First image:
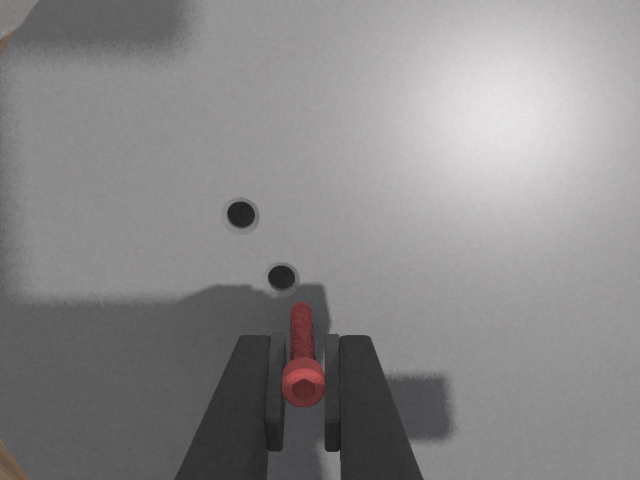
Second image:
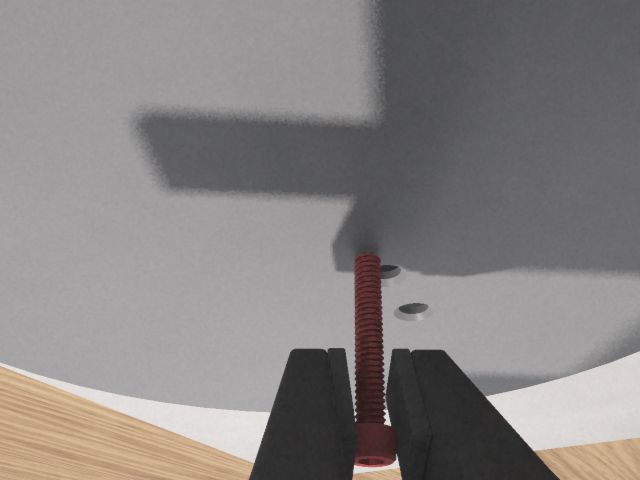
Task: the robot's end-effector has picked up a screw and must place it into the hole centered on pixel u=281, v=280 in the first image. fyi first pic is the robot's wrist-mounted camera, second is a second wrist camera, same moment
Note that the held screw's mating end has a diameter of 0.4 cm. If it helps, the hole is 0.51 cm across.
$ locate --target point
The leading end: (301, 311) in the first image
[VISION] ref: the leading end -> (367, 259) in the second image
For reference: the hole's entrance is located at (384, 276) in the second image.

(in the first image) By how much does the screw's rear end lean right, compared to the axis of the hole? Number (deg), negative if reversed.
+1
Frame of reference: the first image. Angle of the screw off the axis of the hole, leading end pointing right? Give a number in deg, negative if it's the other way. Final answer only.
-1
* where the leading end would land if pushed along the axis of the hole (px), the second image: (367, 255)
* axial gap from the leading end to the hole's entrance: 0.7 mm
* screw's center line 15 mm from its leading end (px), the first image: (302, 346)
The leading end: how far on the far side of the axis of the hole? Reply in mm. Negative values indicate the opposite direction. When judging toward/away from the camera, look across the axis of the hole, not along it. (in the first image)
+5.6
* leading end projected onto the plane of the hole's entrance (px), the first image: (301, 309)
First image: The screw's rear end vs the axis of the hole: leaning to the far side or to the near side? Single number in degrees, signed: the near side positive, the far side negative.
0
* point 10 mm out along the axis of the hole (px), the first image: (278, 299)
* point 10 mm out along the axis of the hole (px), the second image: (388, 335)
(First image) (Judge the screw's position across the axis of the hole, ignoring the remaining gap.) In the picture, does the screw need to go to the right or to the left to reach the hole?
It needs to go to the left.
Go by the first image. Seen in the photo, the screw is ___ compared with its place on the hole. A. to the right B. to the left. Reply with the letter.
A
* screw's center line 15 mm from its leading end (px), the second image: (369, 355)
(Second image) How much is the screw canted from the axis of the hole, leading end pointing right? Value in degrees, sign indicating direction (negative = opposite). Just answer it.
+1
